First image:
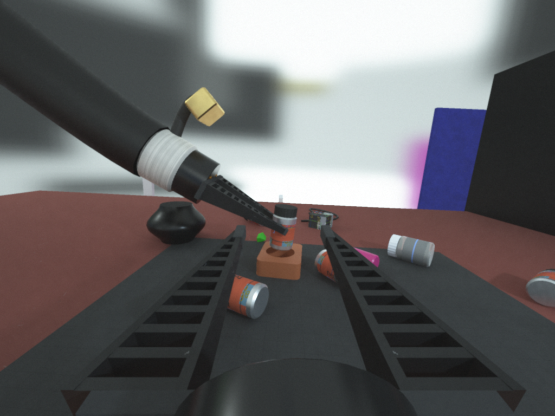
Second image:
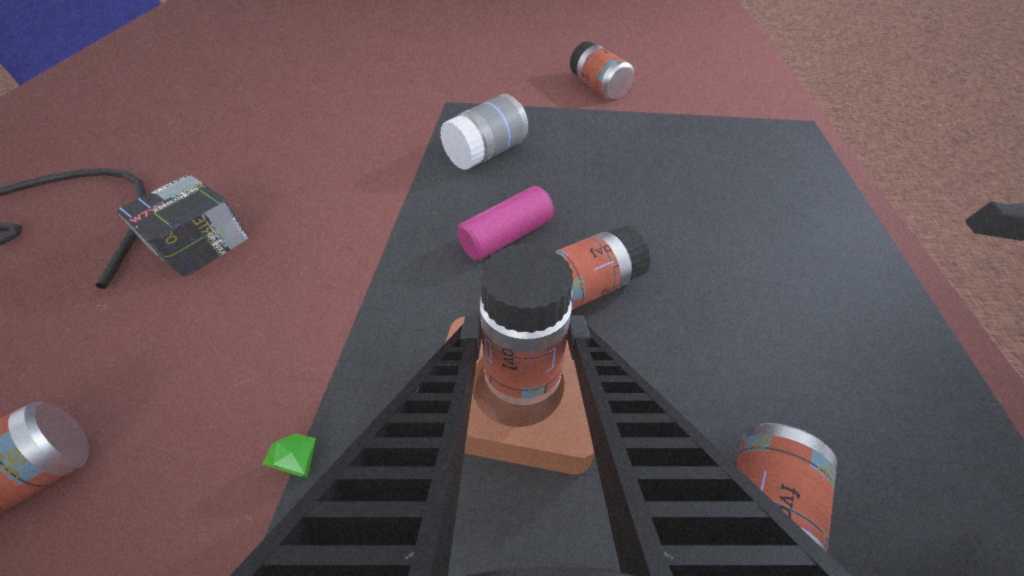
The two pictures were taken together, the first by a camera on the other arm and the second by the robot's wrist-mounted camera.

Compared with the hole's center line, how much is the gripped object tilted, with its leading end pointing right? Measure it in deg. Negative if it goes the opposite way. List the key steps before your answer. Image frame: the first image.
Leading end at (280, 246)
50 mm back along its center line: (285, 212)
If it were straight, that would be at (282, 212)
The difference has a component of 3.1 px right
At about 0.73 px/mm, that's 3.1 / 0.73 = 4.2 mm
Its tail end leans asin(4.2 / 50) = 5° that way, so its leading end points left
Answer: -5

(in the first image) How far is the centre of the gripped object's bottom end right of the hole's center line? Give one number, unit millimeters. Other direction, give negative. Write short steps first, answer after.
Leading end at (280, 246), hole at (280, 251)
Gap along the axis ≈ 8.0 mm
Pushed straight in, it lands at (280, 252)
Its miss has a component of 0.1 px right
Scale that way ≈ 0.71 px/mm
Offset = 0.1 / 0.71 = 0.1 mm
Answer: 0.1

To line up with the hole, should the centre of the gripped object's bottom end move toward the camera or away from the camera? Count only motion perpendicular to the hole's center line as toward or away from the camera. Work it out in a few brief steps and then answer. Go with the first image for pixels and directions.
The first image: leading end at (280, 246), hole at (280, 251)
The second image: leading end at (522, 373), hole at (517, 381)
Let g be the gap along the axis, d the offset away from the first image's camera, and s the offset to the right in the first image
s ≈ 0.1 mm
In the first image it looks 6.6 mm out along the axis: 0.92 g + 0.38 d = 6.6
In the second image it looks 2.0 mm across the axis (right is positive): -1.0 d + 0.07 s = 2.0
Solving: g = 8.0 mm, d = -2.0 mm
Answer: Away
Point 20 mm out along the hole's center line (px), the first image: (281, 238)
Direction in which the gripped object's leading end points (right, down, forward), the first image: [-0.13, 0.97, 0.21]
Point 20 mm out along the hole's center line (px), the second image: (518, 358)
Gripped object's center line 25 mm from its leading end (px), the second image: (524, 336)
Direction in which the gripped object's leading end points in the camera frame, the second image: [-0.01, 0.71, 0.71]
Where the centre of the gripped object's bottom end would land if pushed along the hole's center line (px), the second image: (522, 381)

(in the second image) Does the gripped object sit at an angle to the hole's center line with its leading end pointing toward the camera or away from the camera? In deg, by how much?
5 degrees toward
